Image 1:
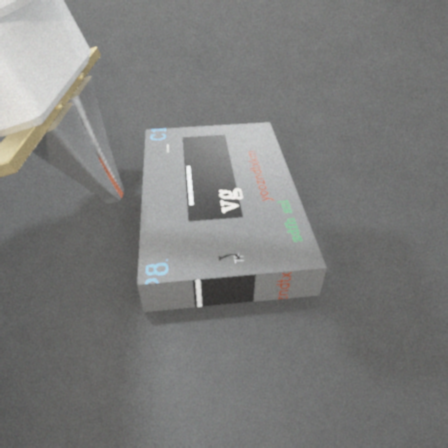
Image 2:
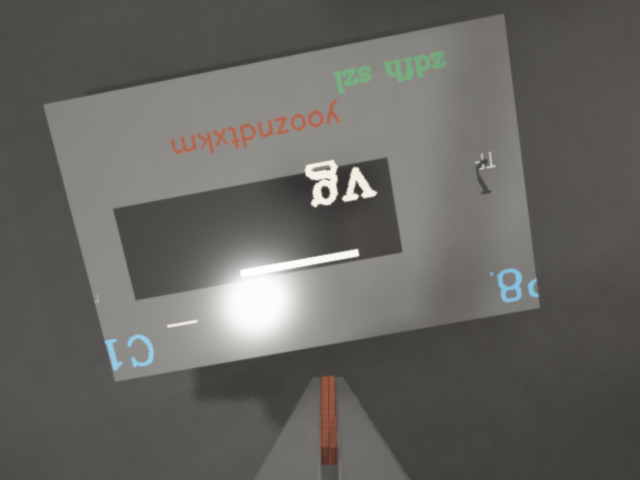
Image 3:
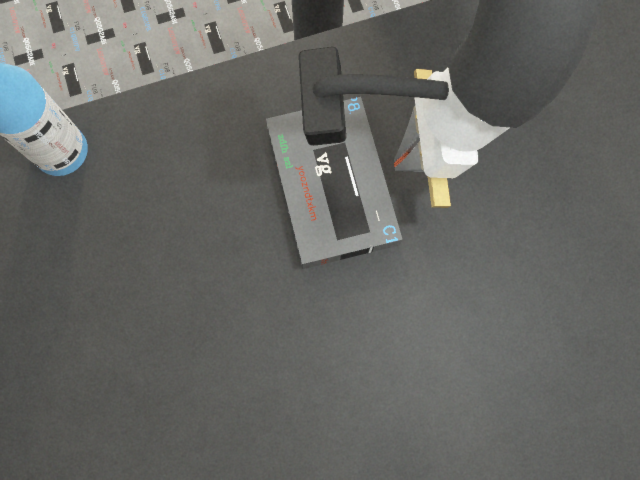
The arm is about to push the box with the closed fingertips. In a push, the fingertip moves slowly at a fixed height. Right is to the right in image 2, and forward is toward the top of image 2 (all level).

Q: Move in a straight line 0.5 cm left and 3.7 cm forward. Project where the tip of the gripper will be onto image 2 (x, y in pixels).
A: [315, 286]

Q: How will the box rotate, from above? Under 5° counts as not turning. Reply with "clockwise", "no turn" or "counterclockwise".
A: no turn

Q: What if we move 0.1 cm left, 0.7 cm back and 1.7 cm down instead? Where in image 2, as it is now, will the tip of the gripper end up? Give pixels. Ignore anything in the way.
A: [325, 380]

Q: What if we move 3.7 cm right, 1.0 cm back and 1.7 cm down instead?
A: [417, 388]
